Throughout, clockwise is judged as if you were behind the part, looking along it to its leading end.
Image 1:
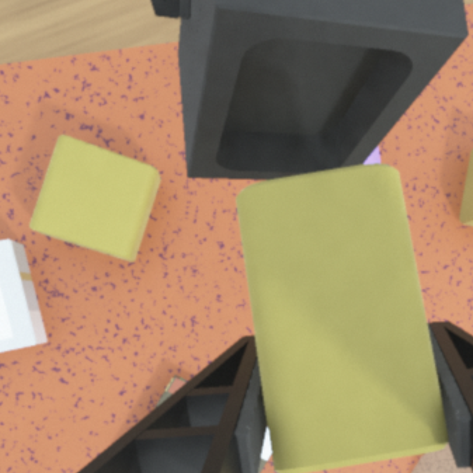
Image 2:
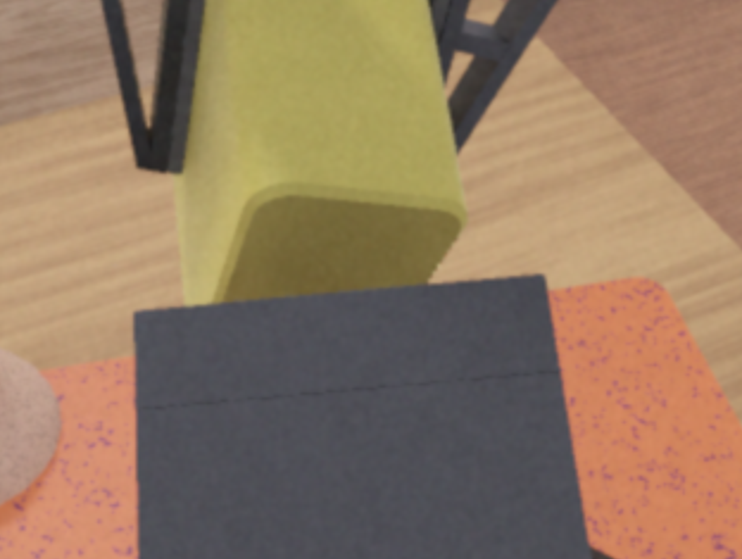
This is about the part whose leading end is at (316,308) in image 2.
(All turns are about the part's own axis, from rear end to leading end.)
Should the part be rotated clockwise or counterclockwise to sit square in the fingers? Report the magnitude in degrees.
Clockwise, 1°
